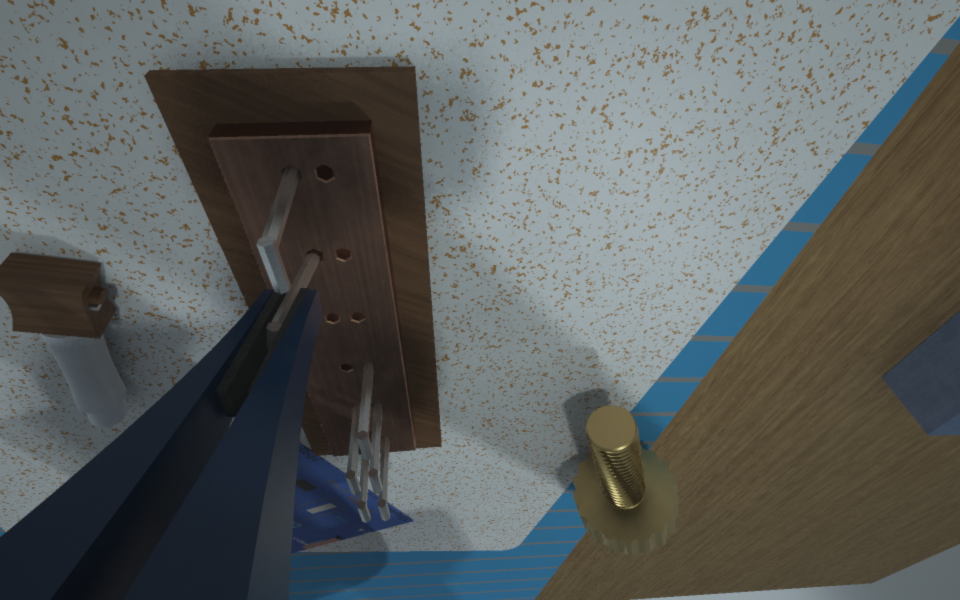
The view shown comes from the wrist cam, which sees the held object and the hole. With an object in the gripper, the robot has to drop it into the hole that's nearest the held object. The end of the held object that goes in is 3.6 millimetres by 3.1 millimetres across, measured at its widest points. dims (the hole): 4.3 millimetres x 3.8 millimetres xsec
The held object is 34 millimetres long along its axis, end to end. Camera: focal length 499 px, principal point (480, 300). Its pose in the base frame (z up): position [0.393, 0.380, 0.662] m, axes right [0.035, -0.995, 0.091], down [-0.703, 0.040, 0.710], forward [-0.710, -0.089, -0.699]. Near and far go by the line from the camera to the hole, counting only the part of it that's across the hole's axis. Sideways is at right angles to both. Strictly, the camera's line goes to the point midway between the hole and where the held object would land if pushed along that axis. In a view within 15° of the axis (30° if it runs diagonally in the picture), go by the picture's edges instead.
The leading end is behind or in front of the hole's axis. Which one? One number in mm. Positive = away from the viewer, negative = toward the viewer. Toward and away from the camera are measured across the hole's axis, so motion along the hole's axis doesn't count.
0.3
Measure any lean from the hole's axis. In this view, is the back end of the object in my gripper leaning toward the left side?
Yes
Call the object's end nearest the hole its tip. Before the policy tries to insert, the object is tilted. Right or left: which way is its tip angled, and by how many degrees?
Right, 8 degrees
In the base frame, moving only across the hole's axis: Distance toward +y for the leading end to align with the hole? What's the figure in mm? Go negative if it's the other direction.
-0.3
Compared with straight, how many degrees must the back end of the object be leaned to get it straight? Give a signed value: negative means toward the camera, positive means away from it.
+7°
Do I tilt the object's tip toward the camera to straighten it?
Yes.
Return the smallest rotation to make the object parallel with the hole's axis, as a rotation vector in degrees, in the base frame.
[6, -9, 0]
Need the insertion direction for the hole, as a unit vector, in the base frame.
[0.00, 0.00, -1.00]
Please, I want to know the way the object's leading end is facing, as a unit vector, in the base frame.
[-0.16, -0.10, -0.98]
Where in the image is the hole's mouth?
(314, 256)
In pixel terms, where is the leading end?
(313, 257)
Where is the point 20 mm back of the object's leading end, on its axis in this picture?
(291, 301)
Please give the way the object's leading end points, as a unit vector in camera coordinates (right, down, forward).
[0.00, -0.59, 0.81]
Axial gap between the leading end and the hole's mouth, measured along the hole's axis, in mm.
0.4 mm
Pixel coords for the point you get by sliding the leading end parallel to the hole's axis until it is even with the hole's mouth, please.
(314, 256)
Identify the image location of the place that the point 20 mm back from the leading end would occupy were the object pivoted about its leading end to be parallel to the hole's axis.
(302, 310)
